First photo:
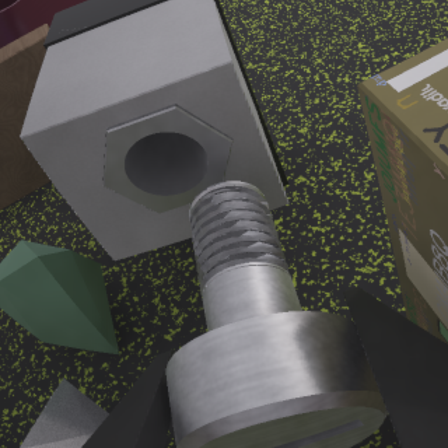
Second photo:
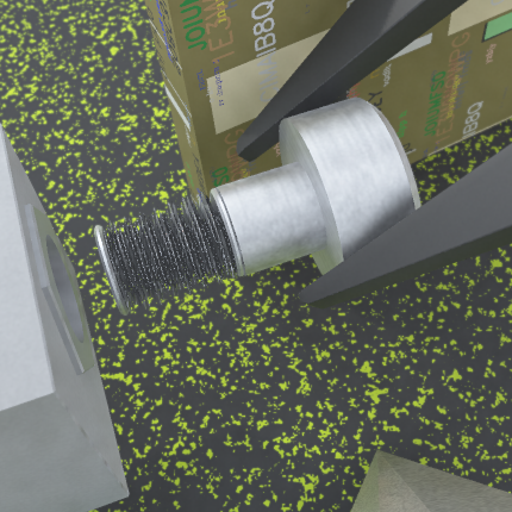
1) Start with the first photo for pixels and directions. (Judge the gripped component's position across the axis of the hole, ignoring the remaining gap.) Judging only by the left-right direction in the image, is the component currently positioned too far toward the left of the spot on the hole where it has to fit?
No
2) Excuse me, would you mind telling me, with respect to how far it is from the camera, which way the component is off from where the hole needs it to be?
Too far from the camera
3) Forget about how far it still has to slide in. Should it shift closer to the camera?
Yes
